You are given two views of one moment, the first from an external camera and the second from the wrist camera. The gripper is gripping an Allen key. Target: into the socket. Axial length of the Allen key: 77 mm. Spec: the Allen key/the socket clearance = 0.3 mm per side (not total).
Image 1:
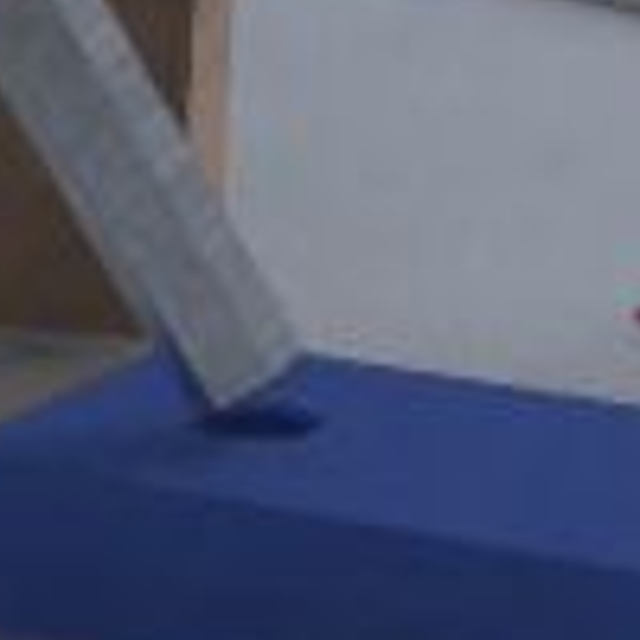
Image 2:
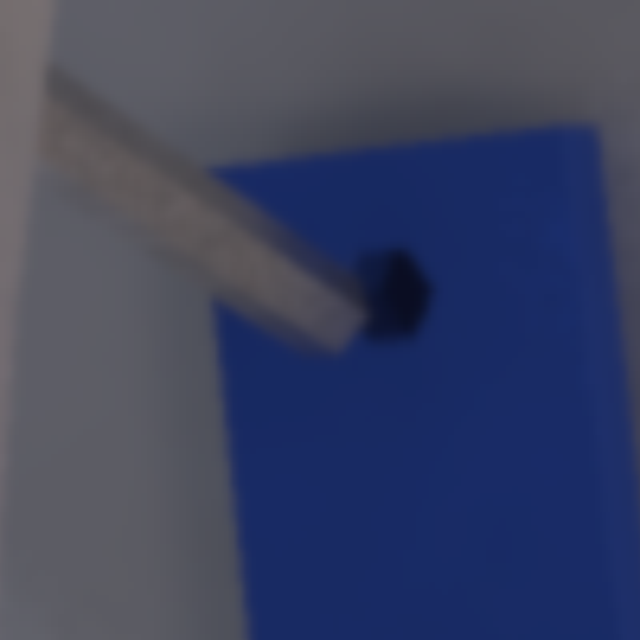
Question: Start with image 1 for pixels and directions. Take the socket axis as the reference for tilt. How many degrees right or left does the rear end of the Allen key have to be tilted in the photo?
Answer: 33° right.
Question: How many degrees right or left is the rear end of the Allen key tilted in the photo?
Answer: 33° left.
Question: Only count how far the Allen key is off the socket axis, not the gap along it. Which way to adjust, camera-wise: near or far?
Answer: Far.
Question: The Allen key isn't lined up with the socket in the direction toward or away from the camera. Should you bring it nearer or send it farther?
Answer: Farther
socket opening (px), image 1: (252, 419)
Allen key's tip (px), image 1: (252, 387)
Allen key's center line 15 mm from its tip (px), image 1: (121, 164)
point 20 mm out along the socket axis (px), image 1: (272, 80)
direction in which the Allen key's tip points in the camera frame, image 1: [0.51, 0.81, 0.29]
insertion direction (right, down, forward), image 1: [-0.03, 0.92, 0.38]
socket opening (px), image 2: (383, 295)
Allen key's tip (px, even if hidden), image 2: (334, 318)
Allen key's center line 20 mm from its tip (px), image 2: (176, 212)
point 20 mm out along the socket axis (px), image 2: (280, 318)
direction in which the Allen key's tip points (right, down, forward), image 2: [0.54, 0.48, 0.70]
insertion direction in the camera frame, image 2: [0.32, 0.02, 0.95]
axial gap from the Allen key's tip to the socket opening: 2.9 mm
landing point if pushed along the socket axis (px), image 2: (348, 315)
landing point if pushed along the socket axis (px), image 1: (249, 435)
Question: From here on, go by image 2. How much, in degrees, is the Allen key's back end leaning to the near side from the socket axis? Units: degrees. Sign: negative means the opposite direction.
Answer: -11
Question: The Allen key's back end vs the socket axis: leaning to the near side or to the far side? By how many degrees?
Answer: 11 degrees to the far side
